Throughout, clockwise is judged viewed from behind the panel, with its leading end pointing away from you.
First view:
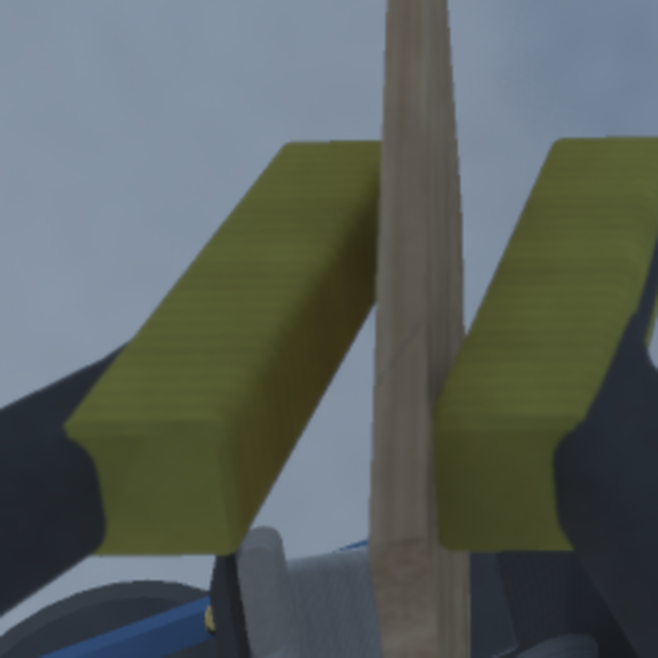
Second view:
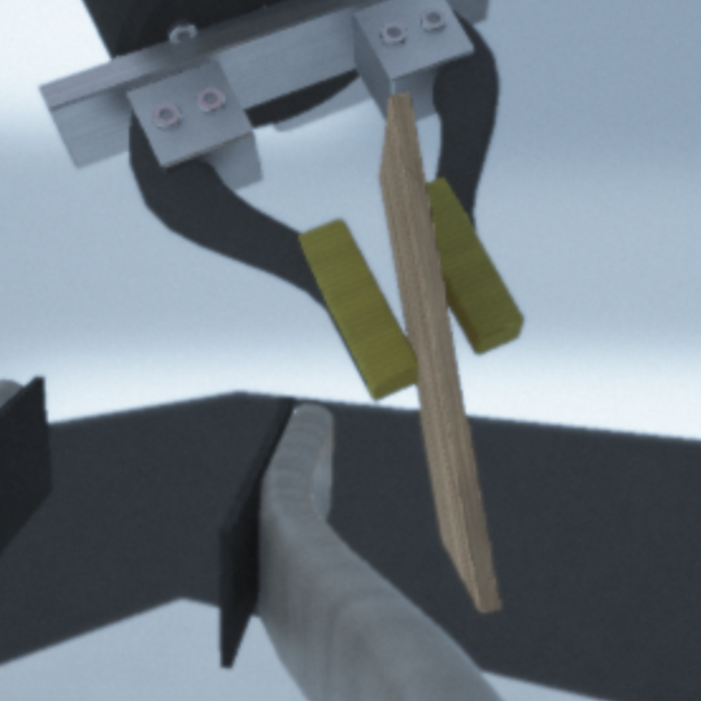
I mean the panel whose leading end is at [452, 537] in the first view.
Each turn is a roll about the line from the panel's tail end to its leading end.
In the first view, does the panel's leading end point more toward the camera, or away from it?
away
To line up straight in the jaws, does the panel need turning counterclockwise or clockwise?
clockwise
